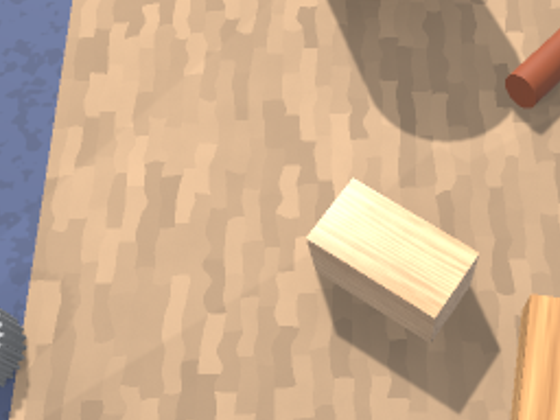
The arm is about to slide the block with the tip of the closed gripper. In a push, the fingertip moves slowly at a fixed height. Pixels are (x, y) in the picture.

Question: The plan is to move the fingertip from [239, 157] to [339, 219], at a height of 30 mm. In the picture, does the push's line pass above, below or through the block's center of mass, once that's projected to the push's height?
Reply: Through it

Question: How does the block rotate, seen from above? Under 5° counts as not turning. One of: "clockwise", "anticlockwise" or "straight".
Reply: straight
